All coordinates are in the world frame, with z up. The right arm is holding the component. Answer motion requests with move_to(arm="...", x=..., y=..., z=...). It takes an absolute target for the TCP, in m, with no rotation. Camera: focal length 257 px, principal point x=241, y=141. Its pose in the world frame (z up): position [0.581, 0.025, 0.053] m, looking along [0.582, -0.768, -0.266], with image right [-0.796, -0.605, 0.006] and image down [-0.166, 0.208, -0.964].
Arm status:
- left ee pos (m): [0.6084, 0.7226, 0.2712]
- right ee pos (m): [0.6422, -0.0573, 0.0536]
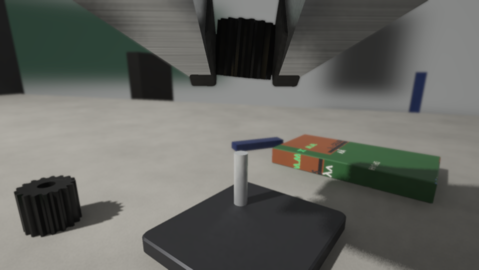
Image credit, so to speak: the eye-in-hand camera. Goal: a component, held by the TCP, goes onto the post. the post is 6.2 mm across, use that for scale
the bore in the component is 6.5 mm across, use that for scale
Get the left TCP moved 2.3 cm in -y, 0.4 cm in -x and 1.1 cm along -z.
move_to(arm="left", x=0.6044, y=0.6996, z=0.2602)
